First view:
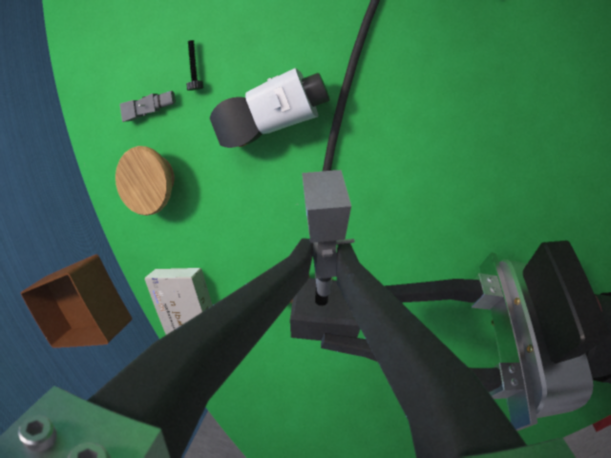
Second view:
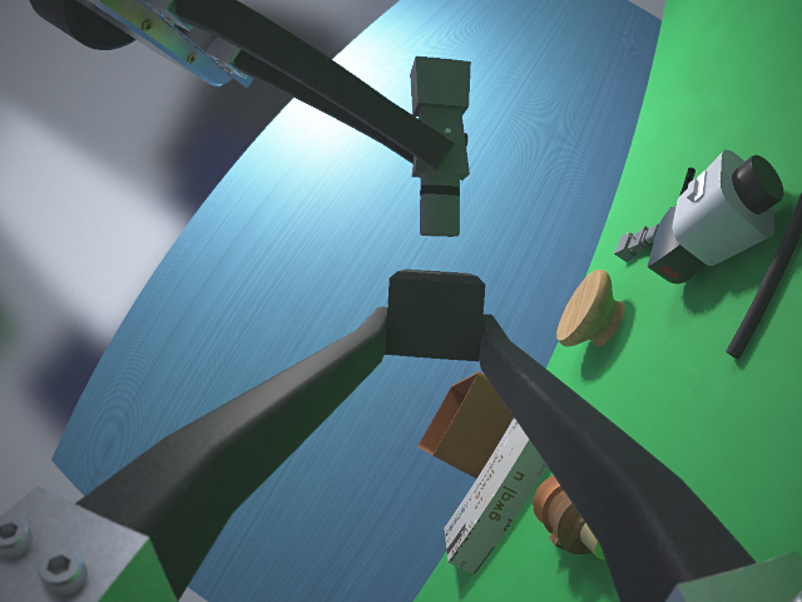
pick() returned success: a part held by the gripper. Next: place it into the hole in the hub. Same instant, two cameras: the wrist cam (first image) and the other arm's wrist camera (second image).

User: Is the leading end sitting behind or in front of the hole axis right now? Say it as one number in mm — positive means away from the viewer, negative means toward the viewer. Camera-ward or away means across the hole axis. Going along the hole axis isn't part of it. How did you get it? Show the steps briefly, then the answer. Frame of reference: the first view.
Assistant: The first view: leading end at [323, 285], hole at [322, 294]
The second view: leading end at [439, 235], hole at [443, 272]
Let g be the gap along the axis, d the offset away from the first view's camera, and s the offset to the right in the first view
s ≈ 0.1 mm
In the first view it looks 4.5 mm out along the axis: 0.54 g + 0.84 d = 4.5
In the second view it looks 11.2 mm out along the axis: 1.0 g - 0.03 s = 11.2
Solving: g = 11.2 mm, d = -1.8 mm
Answer: -1.8

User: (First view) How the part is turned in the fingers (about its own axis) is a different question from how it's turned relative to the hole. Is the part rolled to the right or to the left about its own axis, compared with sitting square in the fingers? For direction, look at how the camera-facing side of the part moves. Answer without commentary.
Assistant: right

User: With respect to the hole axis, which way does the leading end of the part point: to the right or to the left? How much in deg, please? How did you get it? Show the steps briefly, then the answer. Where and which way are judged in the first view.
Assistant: Leading end at [323, 285]
50 mm back along its center line: [325, 205]
If it were straight, that would be at [331, 200]
The difference has a component of 5.7 px to the left
At about 2.97 px/mm, that's 5.7 / 2.97 = 1.9 mm
Its back end leans asin(1.9 / 50) = 2° that way, so its leading end points to the right
Answer: right, 2 degrees

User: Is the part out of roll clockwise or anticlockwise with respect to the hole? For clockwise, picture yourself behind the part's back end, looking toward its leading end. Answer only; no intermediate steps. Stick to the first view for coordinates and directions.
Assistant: anticlockwise

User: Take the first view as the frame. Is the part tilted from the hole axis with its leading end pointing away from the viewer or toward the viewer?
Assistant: away

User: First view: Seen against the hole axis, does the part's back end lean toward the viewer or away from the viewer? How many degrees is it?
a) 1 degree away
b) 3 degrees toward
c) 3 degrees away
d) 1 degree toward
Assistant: b

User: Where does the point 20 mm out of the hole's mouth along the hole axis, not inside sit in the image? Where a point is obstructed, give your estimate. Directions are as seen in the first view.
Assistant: [324, 270]

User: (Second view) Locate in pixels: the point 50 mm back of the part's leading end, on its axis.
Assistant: [439, 86]

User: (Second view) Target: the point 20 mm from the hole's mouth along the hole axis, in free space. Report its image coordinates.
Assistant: [447, 207]

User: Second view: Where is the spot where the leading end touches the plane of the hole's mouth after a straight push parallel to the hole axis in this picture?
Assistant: [437, 271]

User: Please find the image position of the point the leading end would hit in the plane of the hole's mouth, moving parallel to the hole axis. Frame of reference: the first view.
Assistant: [321, 298]

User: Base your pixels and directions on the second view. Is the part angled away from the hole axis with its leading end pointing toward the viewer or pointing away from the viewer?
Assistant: toward

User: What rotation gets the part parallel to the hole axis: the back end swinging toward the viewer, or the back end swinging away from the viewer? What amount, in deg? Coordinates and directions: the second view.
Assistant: toward, 2 degrees

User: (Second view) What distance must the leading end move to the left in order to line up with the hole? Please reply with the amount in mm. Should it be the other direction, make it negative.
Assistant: -1.9
